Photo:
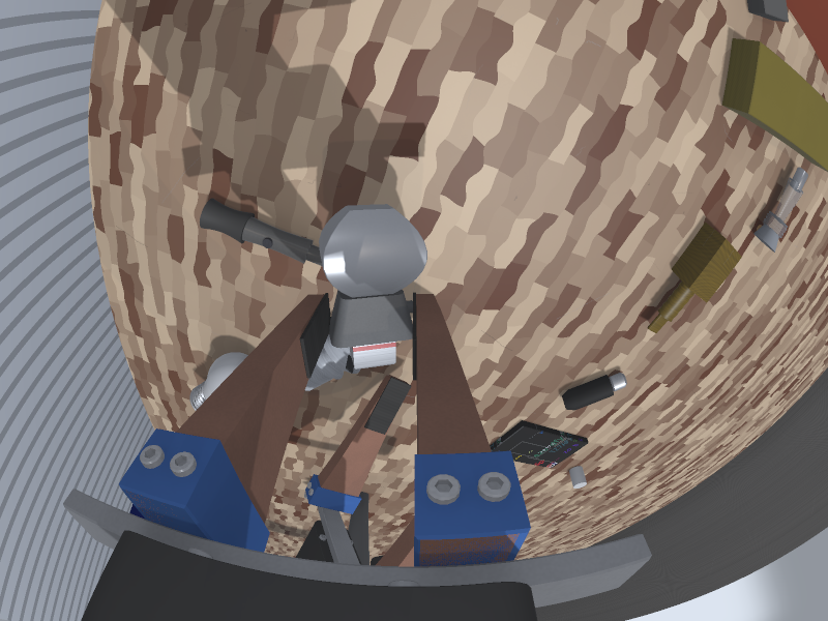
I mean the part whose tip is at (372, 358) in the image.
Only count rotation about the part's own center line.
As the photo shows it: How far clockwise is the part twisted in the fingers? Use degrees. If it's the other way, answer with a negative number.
-17.3
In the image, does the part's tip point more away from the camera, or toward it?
Away
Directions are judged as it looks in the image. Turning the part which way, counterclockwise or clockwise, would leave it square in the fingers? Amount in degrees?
17.3 degrees clockwise
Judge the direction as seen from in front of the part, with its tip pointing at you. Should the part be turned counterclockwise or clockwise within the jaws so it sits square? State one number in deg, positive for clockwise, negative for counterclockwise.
-17.3
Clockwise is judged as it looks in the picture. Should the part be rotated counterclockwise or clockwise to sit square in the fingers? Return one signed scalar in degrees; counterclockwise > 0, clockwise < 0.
-17.3
